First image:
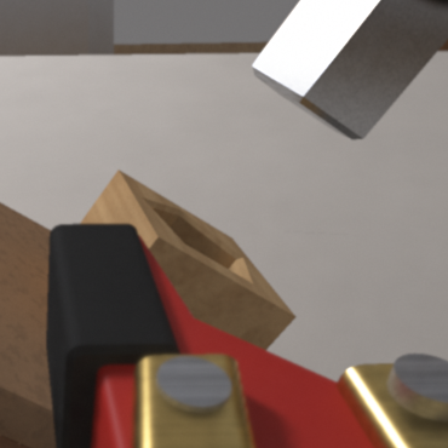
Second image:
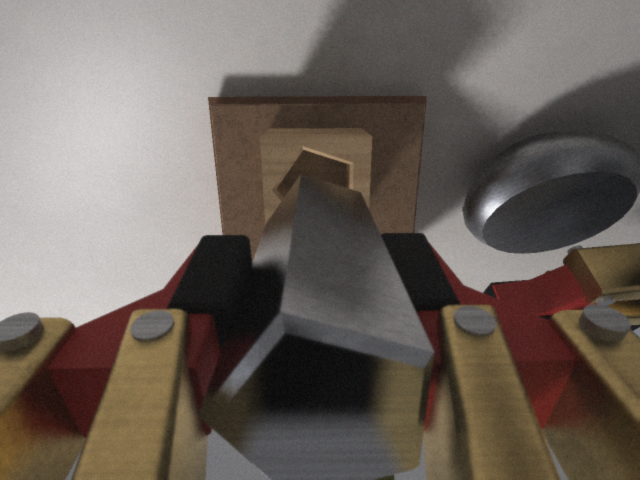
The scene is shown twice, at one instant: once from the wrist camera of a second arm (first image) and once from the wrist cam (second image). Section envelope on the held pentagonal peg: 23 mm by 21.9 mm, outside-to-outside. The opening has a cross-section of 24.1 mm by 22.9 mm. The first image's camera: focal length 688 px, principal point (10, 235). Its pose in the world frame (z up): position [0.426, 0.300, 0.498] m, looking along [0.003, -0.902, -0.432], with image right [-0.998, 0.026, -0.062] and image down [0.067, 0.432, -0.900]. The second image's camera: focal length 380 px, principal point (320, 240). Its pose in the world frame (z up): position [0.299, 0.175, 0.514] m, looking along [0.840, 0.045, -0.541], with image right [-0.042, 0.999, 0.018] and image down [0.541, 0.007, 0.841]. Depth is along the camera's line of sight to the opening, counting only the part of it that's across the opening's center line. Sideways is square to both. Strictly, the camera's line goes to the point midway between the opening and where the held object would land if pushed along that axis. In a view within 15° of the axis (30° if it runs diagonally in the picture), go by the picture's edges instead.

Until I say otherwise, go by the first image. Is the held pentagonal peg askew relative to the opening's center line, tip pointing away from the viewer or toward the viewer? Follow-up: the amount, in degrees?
0°
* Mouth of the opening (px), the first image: (200, 237)
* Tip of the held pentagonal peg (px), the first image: (303, 108)
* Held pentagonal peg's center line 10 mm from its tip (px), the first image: (341, 61)
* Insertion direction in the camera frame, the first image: [-0.53, 0.78, 0.34]
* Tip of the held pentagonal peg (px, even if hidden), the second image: (318, 220)
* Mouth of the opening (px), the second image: (316, 189)
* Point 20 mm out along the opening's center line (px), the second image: (317, 208)
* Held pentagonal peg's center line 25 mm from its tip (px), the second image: (319, 266)
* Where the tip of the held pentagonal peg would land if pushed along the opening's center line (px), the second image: (316, 189)
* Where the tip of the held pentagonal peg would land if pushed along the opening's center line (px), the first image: (200, 237)
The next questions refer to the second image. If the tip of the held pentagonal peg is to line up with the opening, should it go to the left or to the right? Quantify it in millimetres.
0 mm
